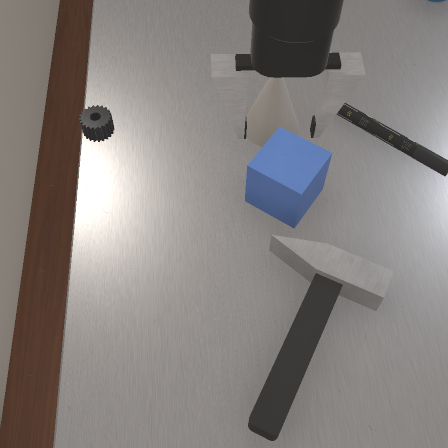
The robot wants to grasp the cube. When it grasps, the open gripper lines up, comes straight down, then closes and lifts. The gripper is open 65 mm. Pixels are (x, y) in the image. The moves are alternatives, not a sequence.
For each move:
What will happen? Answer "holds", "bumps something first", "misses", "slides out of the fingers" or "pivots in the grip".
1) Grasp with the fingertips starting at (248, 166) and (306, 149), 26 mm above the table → slides out of the fingers
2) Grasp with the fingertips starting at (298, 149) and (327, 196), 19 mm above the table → slides out of the fingers
